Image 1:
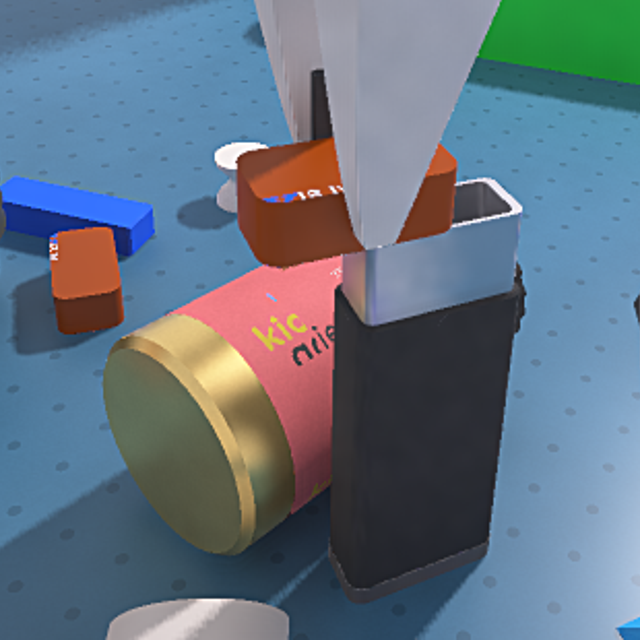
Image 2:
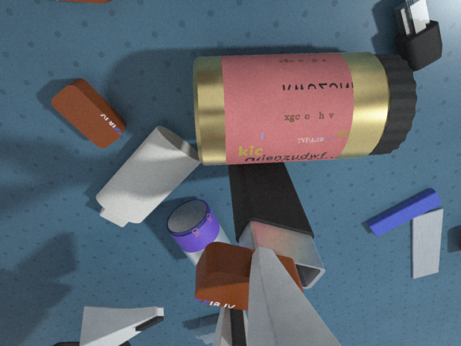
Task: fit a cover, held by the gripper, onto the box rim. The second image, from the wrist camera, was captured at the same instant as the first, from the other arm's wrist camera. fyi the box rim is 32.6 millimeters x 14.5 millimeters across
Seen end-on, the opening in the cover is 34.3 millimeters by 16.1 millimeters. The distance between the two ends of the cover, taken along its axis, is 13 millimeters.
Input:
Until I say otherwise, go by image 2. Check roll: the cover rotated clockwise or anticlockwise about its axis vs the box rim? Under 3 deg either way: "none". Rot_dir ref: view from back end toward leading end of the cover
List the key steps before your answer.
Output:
Across its leading end, its midline runs from [200, 255] to [286, 273]
Matched to the box rim, that would run from [200, 255] to [286, 273]
So it's rolled about 0°
Answer: none

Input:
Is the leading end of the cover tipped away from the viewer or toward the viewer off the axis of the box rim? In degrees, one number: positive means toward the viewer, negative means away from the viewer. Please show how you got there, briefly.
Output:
Leading end at [245, 264]
10 mm back along its center line: [248, 287]
If it were straight, that would be at [248, 287]
The difference has a component of 0.1 px away from the viewer
At about 1.65 px/mm, that's 0.1 / 1.65 = 0.1 mm
Its back end leans asin(0.1 / 10) = 1° that way, so its leading end points toward the viewer
Answer: +1

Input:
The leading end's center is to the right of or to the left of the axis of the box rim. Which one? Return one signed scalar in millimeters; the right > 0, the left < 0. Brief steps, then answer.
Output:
Leading end at [245, 264], box rim at [284, 272]
Gap along the axis ≈ 0.2 mm
Pushed straight on, it lands at [245, 264]
Its miss has a component of 36.3 px to the left
Scale that way ≈ 2.5 px/mm
Offset = 36.3 / 2.5 = 14.5 mm
Answer: -14.5

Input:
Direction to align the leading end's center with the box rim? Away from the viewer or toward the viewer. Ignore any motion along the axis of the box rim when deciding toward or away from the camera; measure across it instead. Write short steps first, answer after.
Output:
Image 2: leading end at [245, 264], box rim at [284, 272]
Image 1: leading end at [346, 224], box rim at [434, 208]
Let g be the gap along the axis, d the offset away from image 2's camera, and s the offset to the right in image 2
s ≈ -14.5 mm
In image 2 it looks -6.0 mm out along the axis: 0.82 g + 0.57 d + 0.04 s = -6.0
In image 1 it looks -15.7 mm across the axis (right is positive): 0.88 d + 0.48 s = -15.7
Solving: g = 0.3 mm, d = -9.9 mm
Answer: Away
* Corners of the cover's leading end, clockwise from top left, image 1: [232, 216], [416, 182], [460, 231], [263, 273]
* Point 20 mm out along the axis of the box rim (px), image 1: [440, 114]
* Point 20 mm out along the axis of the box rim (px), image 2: [297, 321]
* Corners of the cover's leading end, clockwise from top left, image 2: [209, 238], [298, 258], [276, 286], [193, 270]
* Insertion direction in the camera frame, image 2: [-0.07, -0.56, 0.82]
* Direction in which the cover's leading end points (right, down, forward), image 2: [-0.07, -0.57, 0.82]
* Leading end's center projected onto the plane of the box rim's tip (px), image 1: [346, 225]
